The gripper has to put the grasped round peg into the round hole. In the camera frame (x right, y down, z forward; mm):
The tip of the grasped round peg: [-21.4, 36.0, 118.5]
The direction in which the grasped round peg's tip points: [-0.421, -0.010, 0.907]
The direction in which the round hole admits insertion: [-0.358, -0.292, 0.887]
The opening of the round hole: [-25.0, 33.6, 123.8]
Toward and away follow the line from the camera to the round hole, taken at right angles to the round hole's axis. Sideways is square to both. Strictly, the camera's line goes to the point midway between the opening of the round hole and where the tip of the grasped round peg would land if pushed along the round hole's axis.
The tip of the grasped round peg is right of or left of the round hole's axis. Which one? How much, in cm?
0.11 cm right
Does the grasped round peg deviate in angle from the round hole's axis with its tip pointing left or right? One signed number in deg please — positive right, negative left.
-8
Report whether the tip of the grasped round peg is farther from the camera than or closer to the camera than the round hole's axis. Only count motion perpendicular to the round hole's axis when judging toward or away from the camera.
farther
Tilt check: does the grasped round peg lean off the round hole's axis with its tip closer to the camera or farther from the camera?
farther
